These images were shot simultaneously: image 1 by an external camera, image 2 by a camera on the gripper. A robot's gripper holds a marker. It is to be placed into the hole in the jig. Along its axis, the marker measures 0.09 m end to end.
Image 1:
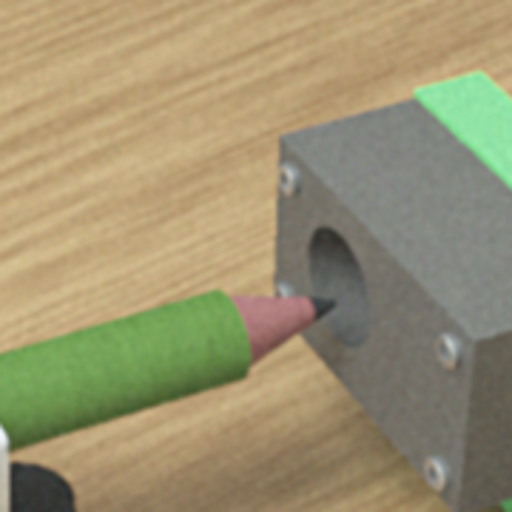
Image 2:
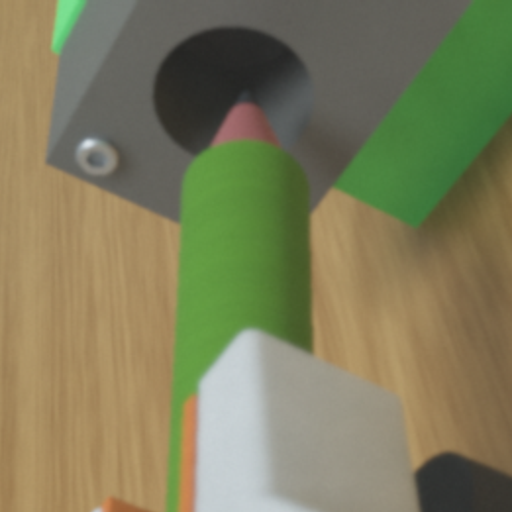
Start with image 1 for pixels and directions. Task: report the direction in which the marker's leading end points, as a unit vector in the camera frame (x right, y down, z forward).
[0.90, -0.27, 0.35]
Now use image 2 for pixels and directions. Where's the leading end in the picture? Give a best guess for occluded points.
(247, 96)
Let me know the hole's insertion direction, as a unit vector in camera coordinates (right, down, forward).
[-0.02, -0.80, 0.60]
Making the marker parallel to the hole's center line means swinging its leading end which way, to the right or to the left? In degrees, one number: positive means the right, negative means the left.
0
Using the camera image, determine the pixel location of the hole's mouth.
(233, 98)
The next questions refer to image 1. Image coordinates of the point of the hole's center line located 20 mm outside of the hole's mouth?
(233, 319)
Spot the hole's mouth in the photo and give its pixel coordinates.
(338, 287)
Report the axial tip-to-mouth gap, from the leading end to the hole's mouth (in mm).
2.4 mm
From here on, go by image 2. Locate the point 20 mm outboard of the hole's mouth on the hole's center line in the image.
(231, 194)
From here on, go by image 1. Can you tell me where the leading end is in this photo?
(334, 302)
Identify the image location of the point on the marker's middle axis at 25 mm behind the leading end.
(201, 343)
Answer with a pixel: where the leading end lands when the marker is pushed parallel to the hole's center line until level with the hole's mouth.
(346, 299)
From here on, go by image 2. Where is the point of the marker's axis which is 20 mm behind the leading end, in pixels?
(246, 193)
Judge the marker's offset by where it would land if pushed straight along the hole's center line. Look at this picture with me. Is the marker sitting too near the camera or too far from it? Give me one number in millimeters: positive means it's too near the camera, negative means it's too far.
+2.1 mm
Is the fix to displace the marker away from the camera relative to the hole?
Yes
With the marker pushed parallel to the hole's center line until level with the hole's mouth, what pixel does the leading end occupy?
(247, 85)
